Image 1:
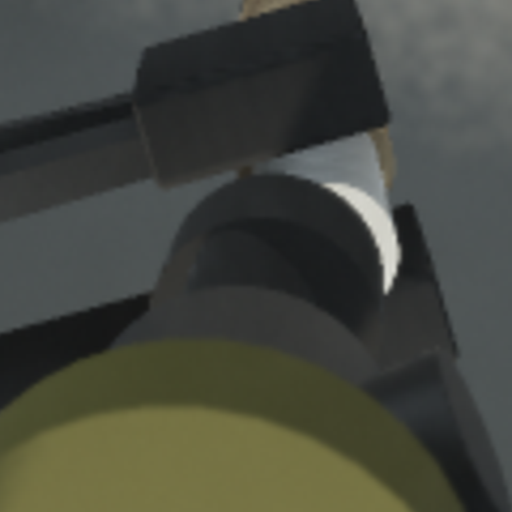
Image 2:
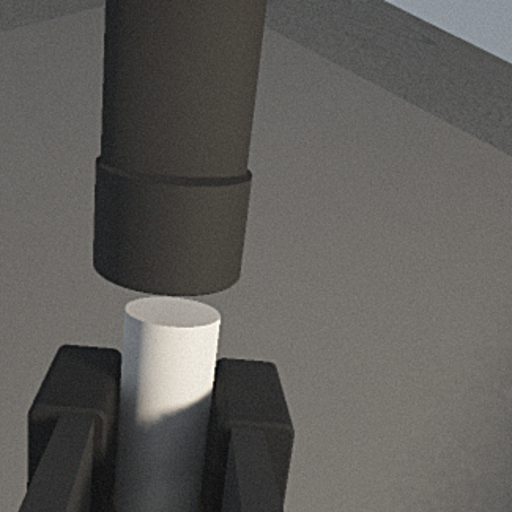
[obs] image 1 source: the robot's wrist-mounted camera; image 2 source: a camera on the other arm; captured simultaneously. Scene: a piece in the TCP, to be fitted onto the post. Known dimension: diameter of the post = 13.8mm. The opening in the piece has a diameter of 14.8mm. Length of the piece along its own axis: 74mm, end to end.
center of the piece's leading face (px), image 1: [275, 278]
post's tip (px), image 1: [325, 254]
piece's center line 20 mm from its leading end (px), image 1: [257, 358]
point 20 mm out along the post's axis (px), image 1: [333, 322]
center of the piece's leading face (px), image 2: [167, 269]
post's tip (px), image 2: [172, 311]
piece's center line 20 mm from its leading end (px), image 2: [178, 115]
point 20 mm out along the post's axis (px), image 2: [184, 170]
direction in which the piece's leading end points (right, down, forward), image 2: [-0.11, 0.88, 0.46]
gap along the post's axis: 7.4 mm
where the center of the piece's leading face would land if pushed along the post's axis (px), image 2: [162, 320]
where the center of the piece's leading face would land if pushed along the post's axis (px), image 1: [274, 255]

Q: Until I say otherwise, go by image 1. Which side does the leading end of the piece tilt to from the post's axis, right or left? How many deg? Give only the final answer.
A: right, 5°

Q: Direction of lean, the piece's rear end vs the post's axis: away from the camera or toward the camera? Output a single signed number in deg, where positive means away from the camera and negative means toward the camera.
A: 1

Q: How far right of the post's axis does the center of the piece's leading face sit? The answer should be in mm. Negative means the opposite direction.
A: -4.8
